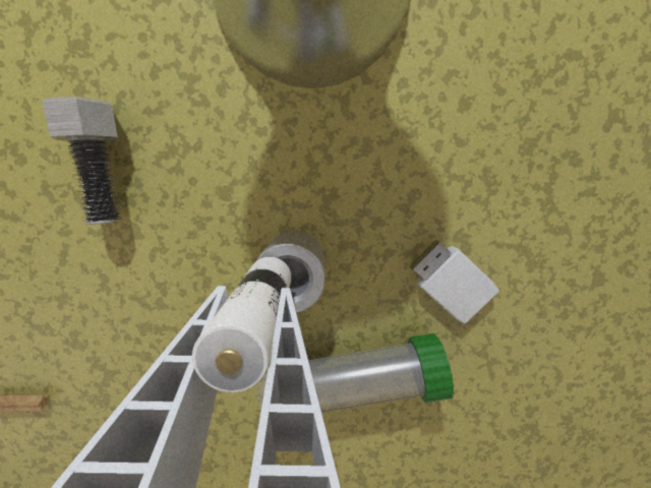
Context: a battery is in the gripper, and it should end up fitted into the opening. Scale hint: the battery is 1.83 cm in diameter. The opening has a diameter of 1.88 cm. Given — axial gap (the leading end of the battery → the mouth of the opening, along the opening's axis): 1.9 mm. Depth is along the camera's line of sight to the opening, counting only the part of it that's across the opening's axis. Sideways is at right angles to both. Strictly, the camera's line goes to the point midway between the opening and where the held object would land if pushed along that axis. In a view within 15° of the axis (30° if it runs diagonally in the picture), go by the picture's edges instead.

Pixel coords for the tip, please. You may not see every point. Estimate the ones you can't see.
(270, 276)
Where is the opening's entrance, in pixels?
(288, 279)
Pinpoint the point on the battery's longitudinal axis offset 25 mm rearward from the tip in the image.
(259, 298)
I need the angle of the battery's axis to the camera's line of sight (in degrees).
20
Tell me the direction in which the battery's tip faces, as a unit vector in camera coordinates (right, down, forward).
[-0.02, -0.21, 0.98]
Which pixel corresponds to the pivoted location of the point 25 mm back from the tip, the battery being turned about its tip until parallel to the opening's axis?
(259, 298)
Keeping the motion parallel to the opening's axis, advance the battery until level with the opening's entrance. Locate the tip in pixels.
(271, 275)
